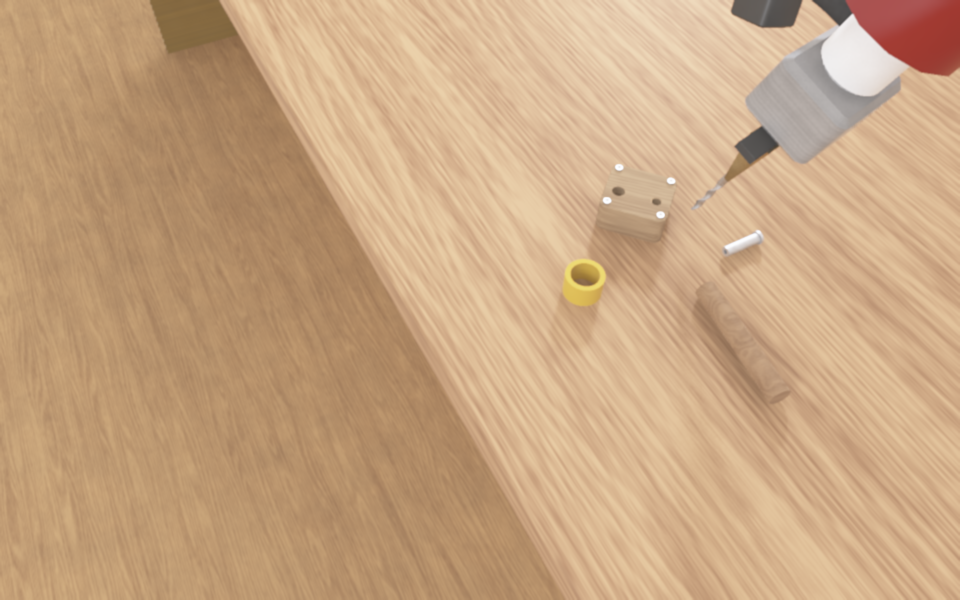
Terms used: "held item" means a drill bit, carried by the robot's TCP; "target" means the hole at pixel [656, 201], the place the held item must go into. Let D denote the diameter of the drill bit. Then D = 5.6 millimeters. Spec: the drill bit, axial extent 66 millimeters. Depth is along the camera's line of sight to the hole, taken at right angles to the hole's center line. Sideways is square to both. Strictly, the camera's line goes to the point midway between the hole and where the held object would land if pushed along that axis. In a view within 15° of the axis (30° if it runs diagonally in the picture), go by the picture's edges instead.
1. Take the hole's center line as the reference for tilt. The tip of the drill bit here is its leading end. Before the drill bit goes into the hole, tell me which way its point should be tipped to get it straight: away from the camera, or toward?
Toward
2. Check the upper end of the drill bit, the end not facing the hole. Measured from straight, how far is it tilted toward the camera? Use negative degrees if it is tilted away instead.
5°
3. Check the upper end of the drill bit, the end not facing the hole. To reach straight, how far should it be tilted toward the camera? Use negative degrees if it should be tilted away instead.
-5°
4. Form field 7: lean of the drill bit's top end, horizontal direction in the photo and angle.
Right, 20°
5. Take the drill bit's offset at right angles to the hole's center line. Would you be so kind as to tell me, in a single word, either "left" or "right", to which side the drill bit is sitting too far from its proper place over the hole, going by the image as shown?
right
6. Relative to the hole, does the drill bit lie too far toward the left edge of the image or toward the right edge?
It lies too far toward the right edge.
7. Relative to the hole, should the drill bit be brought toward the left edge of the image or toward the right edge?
It should be brought toward the left edge.
